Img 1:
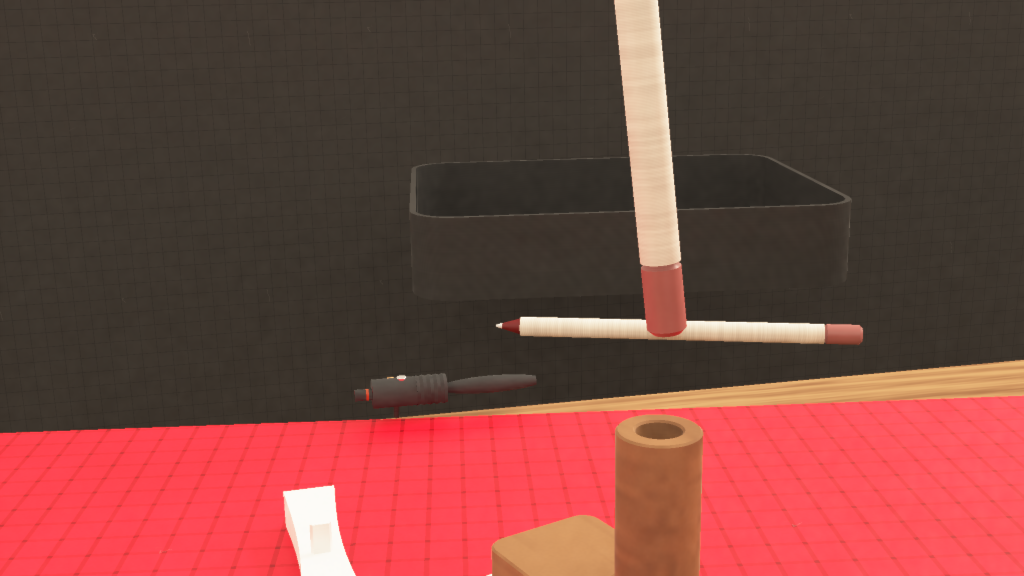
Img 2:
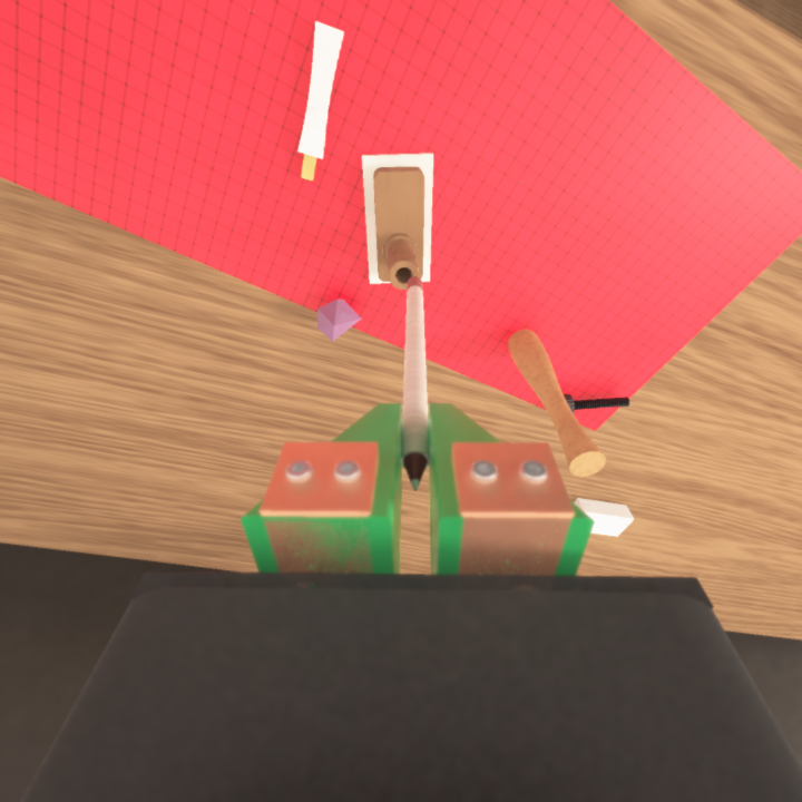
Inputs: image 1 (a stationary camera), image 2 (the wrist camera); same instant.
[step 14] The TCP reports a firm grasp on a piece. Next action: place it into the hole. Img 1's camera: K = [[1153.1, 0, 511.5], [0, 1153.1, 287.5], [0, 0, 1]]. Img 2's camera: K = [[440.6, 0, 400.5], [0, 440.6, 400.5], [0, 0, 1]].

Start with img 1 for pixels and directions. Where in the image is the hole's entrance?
[659, 429]
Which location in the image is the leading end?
[667, 332]
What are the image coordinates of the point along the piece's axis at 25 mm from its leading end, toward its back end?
[654, 199]
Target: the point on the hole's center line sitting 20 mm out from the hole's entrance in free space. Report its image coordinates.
[660, 324]
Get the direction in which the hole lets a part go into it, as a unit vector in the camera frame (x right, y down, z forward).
[0.02, 0.97, 0.26]
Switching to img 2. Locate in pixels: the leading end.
[414, 282]
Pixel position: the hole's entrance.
[403, 275]
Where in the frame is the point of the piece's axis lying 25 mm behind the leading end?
[414, 303]
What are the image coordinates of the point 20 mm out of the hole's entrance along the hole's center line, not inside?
[406, 292]
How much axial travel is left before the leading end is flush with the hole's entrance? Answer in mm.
16.9 mm
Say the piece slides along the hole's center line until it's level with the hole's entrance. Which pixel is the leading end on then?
[412, 269]
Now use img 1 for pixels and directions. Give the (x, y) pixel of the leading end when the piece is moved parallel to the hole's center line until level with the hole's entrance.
[665, 419]
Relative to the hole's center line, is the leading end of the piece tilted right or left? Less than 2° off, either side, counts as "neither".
right
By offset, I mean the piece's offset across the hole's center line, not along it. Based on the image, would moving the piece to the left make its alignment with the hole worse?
No
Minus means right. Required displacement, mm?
1.2 mm
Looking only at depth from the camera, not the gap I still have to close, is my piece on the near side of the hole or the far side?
It's on the far side.
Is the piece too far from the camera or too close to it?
Too far from the camera, by 5.2 mm.
